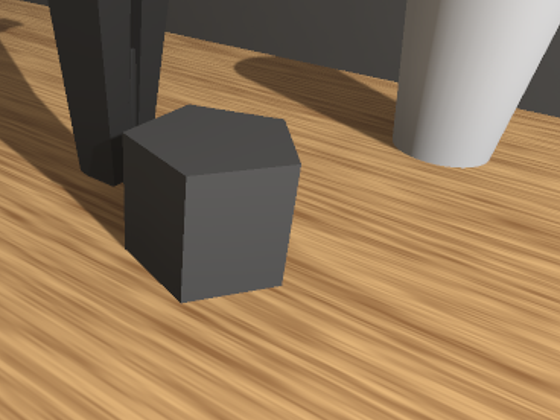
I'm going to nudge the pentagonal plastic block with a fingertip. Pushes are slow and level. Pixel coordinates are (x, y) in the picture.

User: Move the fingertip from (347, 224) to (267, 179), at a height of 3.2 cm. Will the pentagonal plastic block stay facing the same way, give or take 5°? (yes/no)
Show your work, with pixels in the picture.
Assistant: In the picture, it goes mostly left.
The center of mass is at (212, 197). Projected to the push's height, it's at (214, 163).
The push's line passes above the center of mass.
Pushing left, above the center of mass, turns it counterclockwise.
Answer: no
